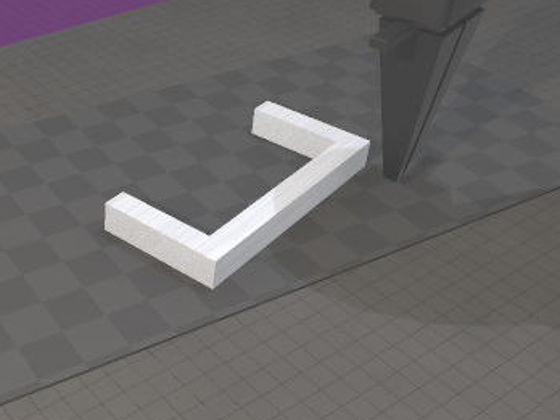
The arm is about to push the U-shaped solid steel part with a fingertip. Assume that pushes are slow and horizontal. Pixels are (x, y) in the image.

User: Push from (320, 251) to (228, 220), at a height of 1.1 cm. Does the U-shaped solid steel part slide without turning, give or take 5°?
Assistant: No
